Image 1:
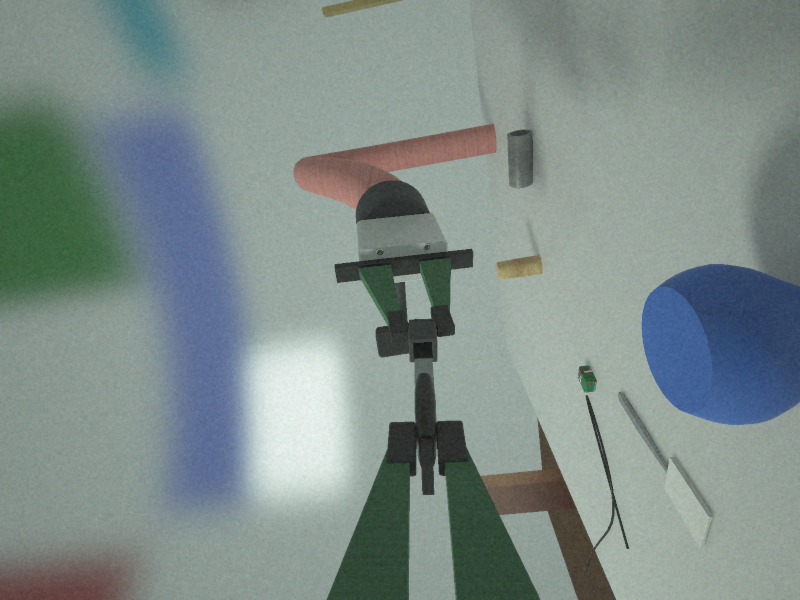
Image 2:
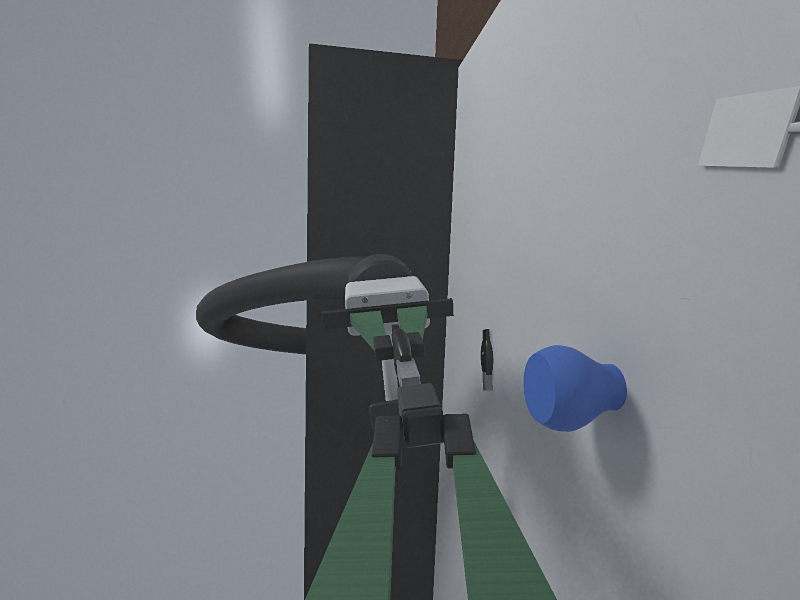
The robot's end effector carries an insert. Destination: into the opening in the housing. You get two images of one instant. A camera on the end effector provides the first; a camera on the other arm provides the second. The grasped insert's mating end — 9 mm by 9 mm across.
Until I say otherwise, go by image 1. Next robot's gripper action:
It's lined up and straight, so slide it straight in.
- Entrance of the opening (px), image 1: (423, 350)
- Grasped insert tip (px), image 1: (423, 365)
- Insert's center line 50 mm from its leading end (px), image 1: (426, 436)
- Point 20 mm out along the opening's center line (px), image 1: (424, 372)
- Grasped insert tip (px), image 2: (411, 385)
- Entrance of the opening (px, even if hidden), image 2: (415, 400)
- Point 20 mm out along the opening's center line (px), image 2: (409, 380)
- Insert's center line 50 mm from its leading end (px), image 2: (399, 347)
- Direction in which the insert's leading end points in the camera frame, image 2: [0.12, 0.26, -0.96]
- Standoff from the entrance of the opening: 14.2 mm
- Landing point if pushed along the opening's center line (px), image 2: (415, 400)
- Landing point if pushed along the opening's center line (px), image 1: (423, 350)
